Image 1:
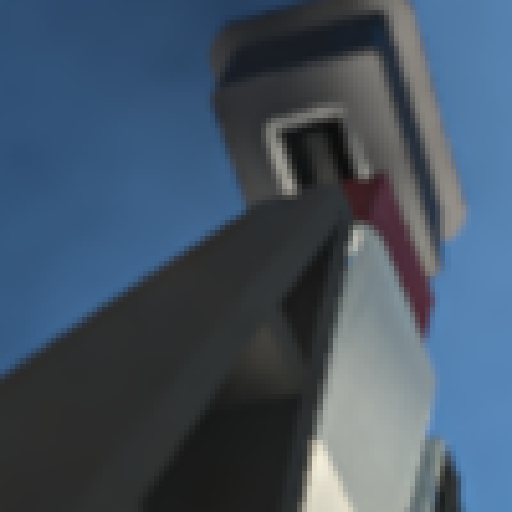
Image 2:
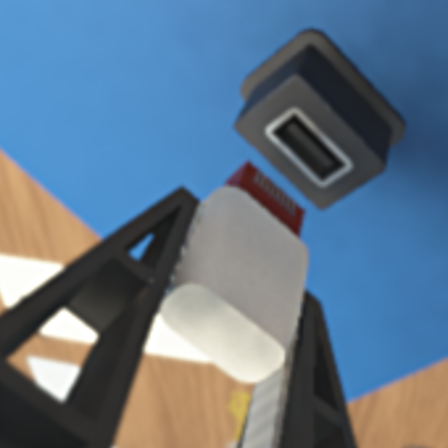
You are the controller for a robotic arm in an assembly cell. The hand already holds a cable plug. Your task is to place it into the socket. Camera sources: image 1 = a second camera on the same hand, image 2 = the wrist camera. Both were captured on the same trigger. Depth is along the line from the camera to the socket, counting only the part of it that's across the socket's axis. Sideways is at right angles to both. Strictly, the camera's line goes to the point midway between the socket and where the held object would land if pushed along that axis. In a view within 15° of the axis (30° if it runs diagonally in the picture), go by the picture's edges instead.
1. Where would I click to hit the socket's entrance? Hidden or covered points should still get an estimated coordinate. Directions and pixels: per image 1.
[328, 186]
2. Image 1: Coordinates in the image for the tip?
[381, 242]
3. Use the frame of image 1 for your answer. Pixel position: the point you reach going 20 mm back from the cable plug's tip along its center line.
[325, 403]
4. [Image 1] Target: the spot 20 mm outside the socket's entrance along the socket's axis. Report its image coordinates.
[304, 301]
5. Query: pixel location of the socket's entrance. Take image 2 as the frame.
[308, 148]
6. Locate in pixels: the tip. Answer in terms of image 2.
[265, 195]
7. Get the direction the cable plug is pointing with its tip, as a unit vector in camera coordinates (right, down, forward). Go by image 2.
[0.00, -0.55, 0.84]
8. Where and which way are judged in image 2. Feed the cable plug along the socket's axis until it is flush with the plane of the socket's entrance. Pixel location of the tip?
[281, 156]
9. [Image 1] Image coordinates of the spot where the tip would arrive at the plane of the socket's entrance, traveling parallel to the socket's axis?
[387, 190]
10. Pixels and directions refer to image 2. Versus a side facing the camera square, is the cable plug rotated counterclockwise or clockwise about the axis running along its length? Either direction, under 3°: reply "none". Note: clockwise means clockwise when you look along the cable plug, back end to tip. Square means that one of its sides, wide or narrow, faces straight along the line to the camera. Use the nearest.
clockwise
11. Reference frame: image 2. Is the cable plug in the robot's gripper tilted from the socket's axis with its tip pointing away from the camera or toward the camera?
away
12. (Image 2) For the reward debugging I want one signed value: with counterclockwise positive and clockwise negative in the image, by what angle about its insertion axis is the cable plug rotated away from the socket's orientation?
3.3°
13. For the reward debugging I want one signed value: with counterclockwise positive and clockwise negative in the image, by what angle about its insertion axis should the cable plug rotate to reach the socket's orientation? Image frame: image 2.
-3.3°
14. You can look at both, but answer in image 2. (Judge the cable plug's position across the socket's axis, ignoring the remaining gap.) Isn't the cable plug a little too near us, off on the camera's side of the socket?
No
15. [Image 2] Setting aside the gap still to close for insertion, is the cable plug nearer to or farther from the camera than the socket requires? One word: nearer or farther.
farther
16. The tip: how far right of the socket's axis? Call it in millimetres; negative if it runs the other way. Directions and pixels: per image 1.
5
